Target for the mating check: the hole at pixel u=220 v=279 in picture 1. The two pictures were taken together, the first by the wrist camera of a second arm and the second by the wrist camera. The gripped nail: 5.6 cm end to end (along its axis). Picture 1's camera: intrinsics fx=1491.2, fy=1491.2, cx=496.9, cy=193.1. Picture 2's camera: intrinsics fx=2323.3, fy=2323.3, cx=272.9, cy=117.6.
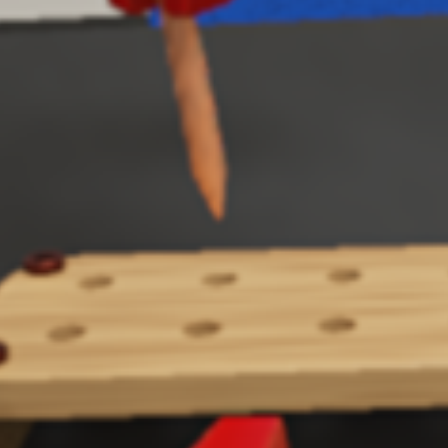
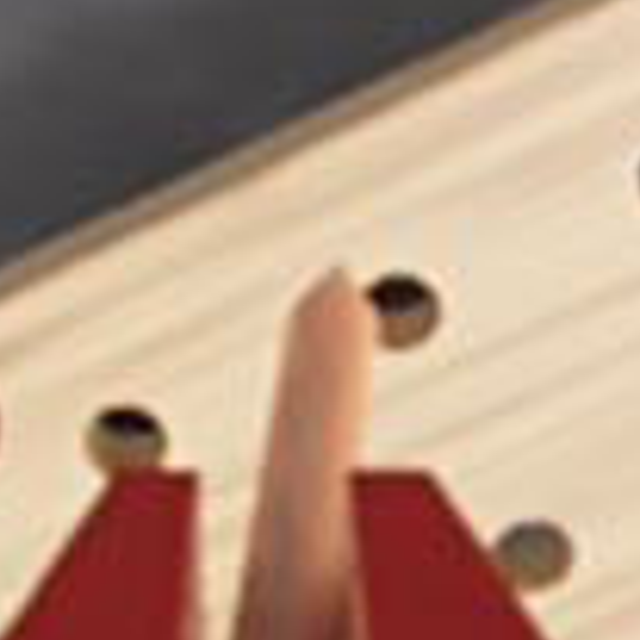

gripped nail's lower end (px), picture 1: (219, 216)
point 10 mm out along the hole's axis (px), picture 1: (215, 217)
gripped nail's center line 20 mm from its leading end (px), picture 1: (193, 94)
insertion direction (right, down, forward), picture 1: [0.01, 0.95, 0.32]
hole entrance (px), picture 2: (398, 312)
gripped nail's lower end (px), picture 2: (339, 266)
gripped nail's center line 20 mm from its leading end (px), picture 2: (312, 449)
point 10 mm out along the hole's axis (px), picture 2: (407, 383)
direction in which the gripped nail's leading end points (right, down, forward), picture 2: [0.09, -0.39, 0.92]
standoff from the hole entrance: 7.6 mm
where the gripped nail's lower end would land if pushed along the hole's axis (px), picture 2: (335, 217)
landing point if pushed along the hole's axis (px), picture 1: (222, 262)
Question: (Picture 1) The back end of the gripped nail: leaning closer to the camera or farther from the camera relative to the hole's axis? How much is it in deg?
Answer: 0°
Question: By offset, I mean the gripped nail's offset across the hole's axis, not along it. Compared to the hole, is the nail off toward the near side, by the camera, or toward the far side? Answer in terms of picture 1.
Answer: Toward the far side, 7.3 mm.
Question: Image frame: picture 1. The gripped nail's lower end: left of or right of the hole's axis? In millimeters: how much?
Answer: 0.6 mm right
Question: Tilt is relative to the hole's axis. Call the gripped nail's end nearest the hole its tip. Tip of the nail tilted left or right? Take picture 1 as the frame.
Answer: Right
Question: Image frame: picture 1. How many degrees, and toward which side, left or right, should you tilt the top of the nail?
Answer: 7 degrees, right
